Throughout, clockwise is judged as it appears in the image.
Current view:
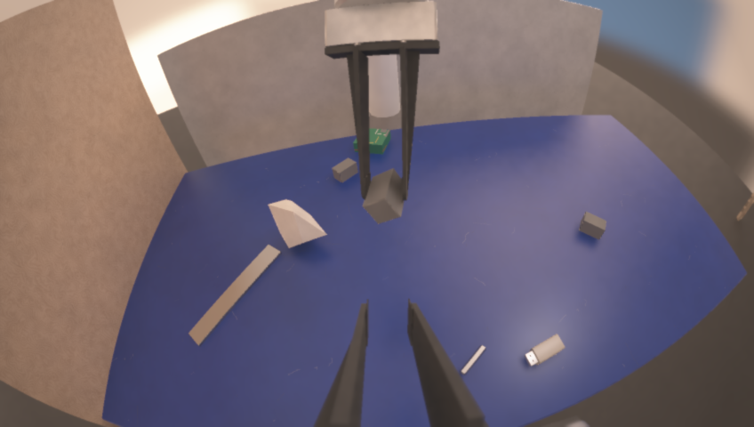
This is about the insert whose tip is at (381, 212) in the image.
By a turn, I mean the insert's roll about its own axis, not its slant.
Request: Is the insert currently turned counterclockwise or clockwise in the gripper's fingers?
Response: Counterclockwise

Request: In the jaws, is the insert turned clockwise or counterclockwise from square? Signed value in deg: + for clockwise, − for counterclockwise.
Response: -29
